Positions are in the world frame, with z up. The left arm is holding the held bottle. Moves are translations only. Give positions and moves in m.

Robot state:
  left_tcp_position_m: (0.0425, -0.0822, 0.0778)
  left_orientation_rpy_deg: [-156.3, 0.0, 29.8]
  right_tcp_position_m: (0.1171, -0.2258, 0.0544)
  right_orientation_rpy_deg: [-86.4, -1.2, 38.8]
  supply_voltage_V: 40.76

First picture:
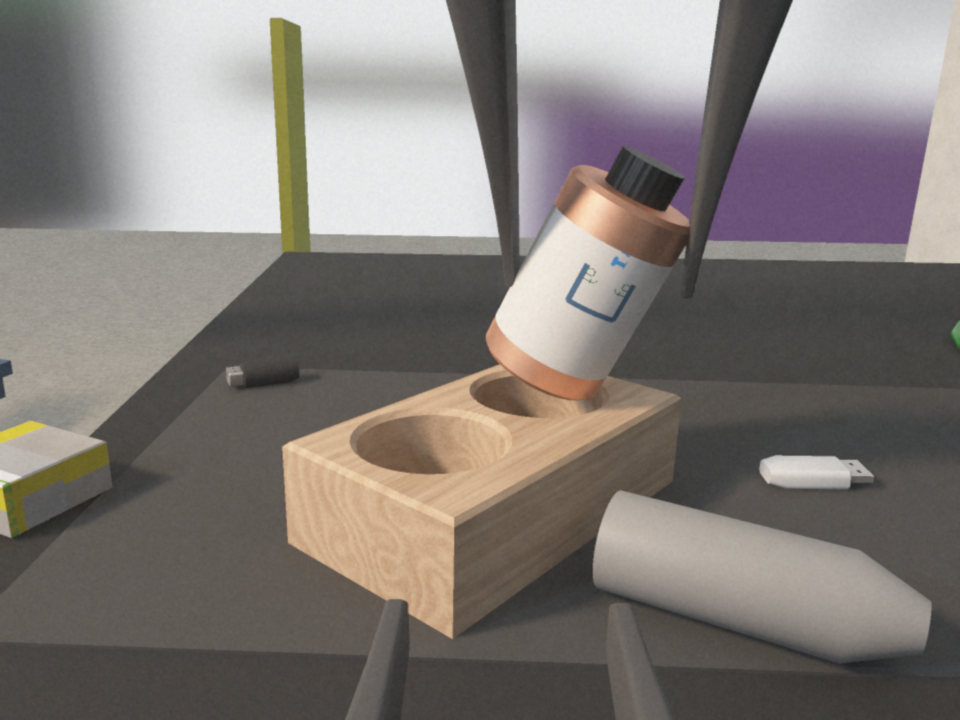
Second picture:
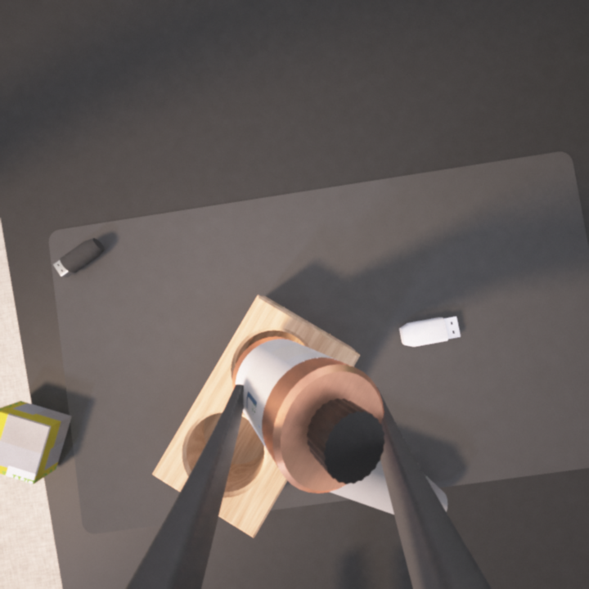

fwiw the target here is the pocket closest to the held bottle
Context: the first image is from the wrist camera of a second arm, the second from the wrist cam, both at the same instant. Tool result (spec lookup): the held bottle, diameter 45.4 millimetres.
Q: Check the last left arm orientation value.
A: [-156.3, 0.0, 29.8]
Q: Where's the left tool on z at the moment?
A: 0.0778 m
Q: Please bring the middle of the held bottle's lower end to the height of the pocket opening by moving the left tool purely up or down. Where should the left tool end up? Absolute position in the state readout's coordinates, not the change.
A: (0.0425, -0.0822, 0.0675)
